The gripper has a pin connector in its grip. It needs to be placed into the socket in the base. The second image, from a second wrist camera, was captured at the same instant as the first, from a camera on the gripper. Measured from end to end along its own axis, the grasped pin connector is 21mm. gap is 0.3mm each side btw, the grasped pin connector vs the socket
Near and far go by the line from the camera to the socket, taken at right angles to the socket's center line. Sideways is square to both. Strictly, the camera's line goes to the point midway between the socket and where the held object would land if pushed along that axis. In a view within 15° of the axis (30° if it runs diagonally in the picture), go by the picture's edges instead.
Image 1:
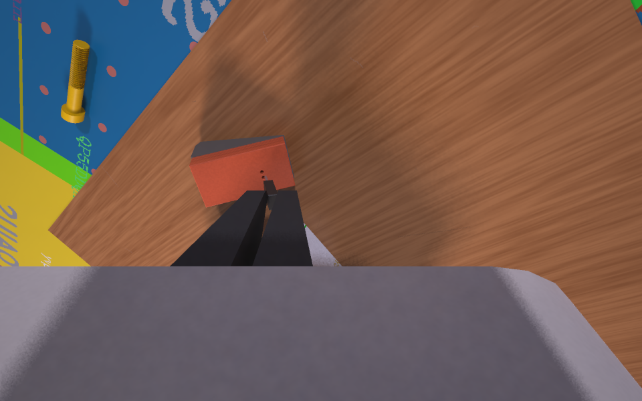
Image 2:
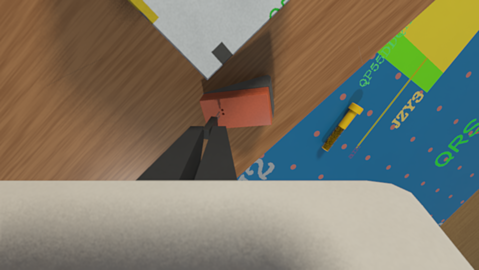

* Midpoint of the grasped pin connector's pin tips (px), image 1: (265, 179)
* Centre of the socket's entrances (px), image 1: (262, 175)
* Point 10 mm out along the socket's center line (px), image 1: (263, 185)
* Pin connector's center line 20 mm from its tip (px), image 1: (273, 201)
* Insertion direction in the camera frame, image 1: [-0.16, -0.48, 0.86]
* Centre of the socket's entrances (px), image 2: (222, 112)
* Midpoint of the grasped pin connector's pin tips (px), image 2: (219, 114)
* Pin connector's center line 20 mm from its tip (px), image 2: (206, 134)
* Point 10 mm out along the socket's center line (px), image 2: (218, 121)
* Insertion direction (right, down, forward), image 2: [0.16, -0.56, 0.81]
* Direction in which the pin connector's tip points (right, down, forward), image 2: [0.26, -0.56, 0.78]
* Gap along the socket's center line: 3.5 mm
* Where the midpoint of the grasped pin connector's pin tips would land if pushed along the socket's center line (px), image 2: (220, 111)
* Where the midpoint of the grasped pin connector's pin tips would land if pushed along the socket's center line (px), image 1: (265, 176)

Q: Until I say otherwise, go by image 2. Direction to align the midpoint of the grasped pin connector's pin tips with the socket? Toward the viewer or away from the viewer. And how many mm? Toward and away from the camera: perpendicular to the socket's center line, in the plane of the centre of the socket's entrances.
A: 0.0 mm

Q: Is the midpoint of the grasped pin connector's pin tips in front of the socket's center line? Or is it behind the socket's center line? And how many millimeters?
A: 0.0 mm

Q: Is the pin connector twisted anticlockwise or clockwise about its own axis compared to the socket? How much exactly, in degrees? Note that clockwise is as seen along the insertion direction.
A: Hard to tell from this view: probably between 15 degrees clockwise and 14 degrees anticlockwise. A closer look or another angle would help.

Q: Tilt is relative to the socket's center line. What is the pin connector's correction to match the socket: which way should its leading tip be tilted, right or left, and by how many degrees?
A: Left, 5 degrees

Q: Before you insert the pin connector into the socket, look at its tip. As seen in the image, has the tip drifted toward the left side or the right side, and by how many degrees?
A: The right side, 5 degrees

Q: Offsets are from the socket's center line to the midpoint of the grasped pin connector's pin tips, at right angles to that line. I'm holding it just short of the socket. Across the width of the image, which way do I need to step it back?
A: To the right.
